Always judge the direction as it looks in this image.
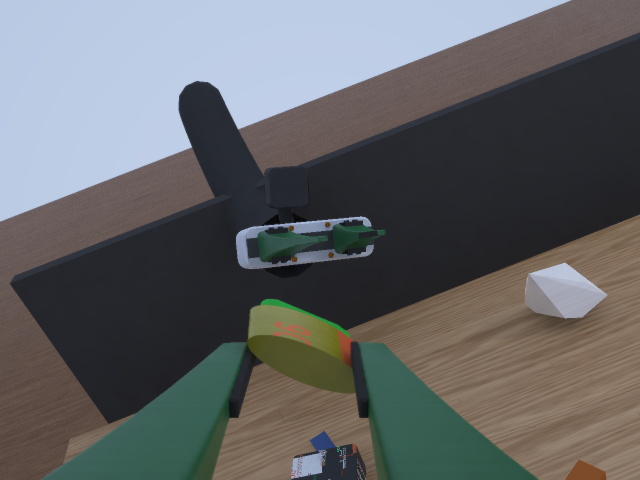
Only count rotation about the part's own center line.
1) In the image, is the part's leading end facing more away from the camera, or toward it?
away

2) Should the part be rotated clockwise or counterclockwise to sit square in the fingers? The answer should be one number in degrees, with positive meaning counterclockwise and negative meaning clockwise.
+23.6

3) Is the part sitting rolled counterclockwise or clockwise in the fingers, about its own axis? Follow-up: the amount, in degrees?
clockwise, 23.6°
